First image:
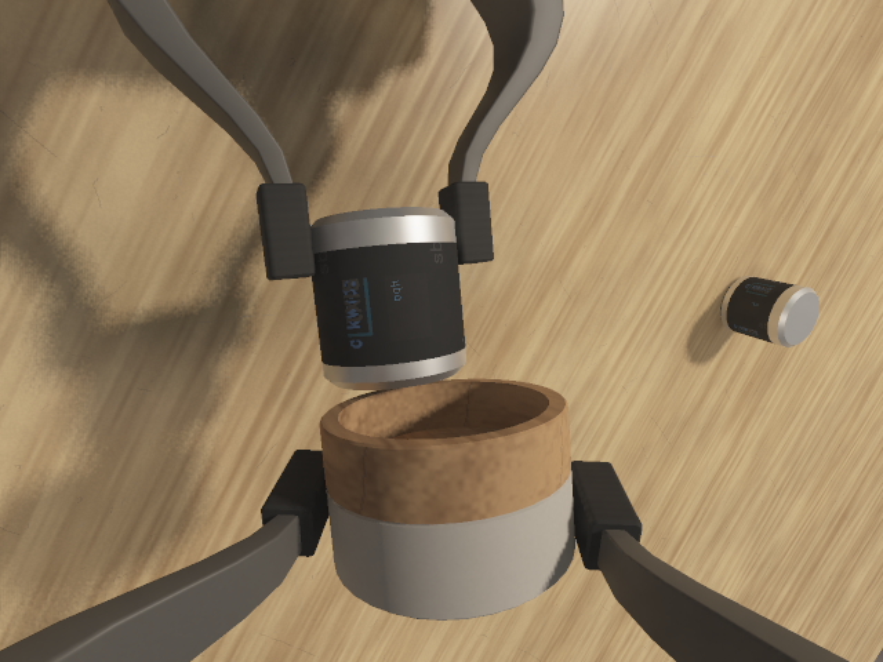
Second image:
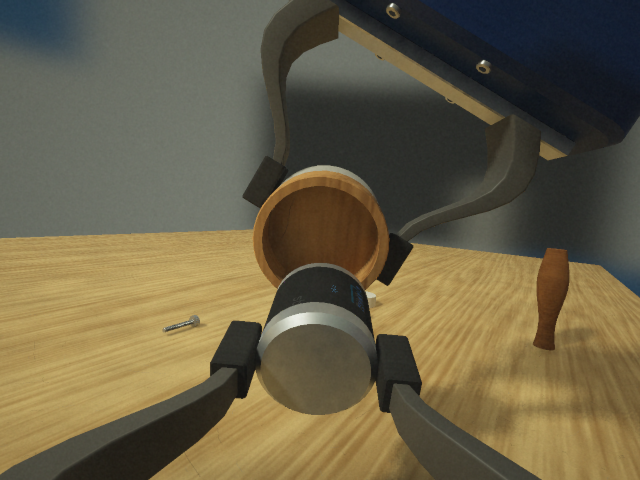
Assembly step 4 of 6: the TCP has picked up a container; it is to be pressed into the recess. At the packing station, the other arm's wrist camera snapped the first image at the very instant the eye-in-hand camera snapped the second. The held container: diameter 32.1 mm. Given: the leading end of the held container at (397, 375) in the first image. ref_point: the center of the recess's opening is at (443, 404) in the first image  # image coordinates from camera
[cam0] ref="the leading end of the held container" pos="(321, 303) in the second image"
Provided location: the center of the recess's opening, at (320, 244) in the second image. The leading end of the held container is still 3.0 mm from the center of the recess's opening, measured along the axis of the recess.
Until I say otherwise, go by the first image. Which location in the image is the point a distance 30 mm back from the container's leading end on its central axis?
(383, 241)
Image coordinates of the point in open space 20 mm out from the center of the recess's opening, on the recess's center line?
(435, 300)
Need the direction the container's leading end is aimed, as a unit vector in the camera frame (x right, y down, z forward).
[0.09, 0.99, 0.11]
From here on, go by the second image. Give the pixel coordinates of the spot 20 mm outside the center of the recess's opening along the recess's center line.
(315, 268)
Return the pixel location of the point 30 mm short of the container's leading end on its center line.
(316, 358)
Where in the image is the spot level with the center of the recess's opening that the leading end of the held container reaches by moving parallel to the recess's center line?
(321, 299)
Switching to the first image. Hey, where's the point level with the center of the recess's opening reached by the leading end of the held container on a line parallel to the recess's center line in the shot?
(398, 387)
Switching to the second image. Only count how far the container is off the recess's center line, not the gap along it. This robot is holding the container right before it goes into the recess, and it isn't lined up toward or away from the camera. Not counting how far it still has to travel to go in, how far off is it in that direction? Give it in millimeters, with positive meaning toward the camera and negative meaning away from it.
-20.3 mm
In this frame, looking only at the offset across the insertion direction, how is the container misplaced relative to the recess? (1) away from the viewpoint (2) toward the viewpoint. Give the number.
1
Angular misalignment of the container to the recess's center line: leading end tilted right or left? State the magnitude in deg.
Left, 1°
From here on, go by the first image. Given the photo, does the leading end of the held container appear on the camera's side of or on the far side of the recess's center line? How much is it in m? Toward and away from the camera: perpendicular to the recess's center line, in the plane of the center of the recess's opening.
Far side, 0.0185 m
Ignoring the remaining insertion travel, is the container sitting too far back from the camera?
Yes.
